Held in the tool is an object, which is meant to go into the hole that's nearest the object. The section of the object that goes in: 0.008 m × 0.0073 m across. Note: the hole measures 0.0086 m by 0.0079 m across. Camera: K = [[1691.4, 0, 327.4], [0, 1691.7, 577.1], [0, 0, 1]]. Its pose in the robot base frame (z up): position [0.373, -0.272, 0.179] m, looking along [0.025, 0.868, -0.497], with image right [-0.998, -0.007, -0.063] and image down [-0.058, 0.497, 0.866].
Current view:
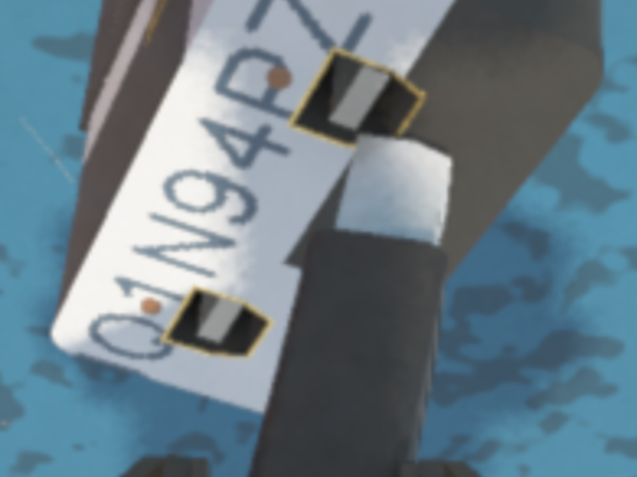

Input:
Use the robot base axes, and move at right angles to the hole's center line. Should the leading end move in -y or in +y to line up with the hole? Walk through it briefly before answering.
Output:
Move right ≈ -3.9 mm, along [-1.00, 0.01, 0.00]
Move away from the camera ≈ -3.8 mm, along [0.01, 1.00, 0.00]
y: -3.9 × 0.01 + -3.8 × 1.0 = -3.8 mm
=> -y
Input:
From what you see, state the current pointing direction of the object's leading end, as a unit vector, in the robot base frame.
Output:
[-0.12, 0.03, -0.99]
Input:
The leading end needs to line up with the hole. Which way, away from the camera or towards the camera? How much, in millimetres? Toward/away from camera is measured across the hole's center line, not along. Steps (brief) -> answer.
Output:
Leading end at (403, 176), hole at (358, 105)
Gap along the axis ≈ 3.5 mm
Pushed straight in, it lands at (405, 143)
Its miss has a component of 35.1 px away from the camera
Scale that way ≈ 9.18 px/mm
Offset = 35.1 / 9.18 = 3.8 mm
=> 3.8 mm towards
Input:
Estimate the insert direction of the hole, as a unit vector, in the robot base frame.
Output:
[0.00, 0.00, -1.00]
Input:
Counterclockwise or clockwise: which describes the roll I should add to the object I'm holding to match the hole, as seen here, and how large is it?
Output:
Clockwise, 24°.
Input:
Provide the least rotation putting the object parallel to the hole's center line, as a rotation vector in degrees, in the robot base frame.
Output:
[-2, -7, 0]
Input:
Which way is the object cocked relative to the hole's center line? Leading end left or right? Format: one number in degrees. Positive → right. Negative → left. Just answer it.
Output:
7
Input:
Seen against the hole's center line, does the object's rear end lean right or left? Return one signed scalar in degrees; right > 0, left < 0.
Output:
-7
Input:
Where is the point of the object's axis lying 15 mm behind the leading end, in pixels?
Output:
(370, 319)
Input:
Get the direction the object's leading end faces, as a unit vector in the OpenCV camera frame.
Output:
[0.19, -0.84, 0.52]
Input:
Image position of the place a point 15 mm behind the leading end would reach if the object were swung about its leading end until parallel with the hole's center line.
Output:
(395, 325)
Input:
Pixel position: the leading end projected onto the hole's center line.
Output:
(356, 138)
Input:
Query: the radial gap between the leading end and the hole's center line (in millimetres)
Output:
5.4
